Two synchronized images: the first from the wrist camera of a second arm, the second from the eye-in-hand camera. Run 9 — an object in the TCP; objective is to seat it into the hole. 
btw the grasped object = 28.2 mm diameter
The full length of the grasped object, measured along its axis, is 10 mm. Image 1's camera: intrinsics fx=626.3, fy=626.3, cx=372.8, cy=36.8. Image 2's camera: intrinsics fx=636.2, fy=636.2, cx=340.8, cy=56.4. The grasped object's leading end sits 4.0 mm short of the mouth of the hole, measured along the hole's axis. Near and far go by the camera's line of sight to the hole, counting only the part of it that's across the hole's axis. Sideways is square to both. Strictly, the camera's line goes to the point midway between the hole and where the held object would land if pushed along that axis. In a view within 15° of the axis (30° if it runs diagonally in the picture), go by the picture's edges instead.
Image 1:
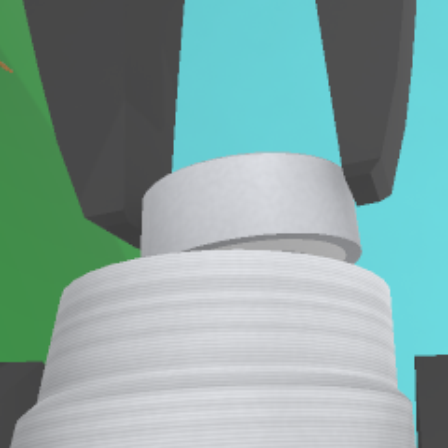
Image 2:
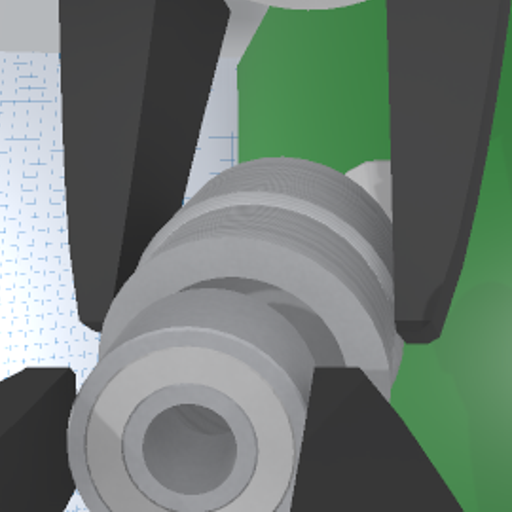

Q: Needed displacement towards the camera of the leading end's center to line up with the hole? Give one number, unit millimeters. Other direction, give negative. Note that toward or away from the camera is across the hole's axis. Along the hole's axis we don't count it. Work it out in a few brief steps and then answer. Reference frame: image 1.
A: Image 1: leading end at [254, 269], hole at [233, 304]
Image 2: leading end at [211, 395], hole at [240, 379]
Let g be the gap along the axis, d the offset away from image 1's camera, and s the offset to the right in image 1
s ≈ 2.5 mm
In image 1 it looks 4.2 mm out along the axis: 0.97 g - 0.26 d = 4.2
In image 2 it looks 3.1 mm out along the axis: 0.62 g + 0.59 d + 0.52 s = 3.1
Solving: g = 4.0 mm, d = -1.2 mm
So: -1.2
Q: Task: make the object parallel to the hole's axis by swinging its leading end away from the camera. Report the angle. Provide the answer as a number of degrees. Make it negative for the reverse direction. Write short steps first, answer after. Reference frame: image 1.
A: Leading end at [254, 269]
10 mm back along its center line: [250, 195]
If it were straight, that would be at [258, 197]
The difference has a component of 1.5 px closer to the camera
At about 2.98 px/mm, that's 1.5 / 2.98 = 0.5 mm
Its rear end leans asin(0.5 / 10) = 3° that way, so its leading end points farther from the camera
So: -3
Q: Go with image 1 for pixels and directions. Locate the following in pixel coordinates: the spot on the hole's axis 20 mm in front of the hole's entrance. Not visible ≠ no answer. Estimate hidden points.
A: [242, 161]
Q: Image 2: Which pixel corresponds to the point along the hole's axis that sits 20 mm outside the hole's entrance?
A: [187, 504]
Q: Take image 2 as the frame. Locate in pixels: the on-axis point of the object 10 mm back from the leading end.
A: [190, 448]
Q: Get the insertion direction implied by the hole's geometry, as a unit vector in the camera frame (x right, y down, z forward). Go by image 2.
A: [0.12, -0.15, 0.98]
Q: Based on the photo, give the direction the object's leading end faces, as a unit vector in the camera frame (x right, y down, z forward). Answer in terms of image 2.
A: [0.03, -0.07, 1.00]
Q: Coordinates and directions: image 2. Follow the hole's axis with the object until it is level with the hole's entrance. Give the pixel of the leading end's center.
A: [220, 375]
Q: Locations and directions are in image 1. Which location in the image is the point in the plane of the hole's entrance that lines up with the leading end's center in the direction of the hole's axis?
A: [253, 301]
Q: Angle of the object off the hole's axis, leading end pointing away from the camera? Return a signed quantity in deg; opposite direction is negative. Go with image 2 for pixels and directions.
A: 6
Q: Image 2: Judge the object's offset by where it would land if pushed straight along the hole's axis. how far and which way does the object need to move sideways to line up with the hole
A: 2.6 mm right
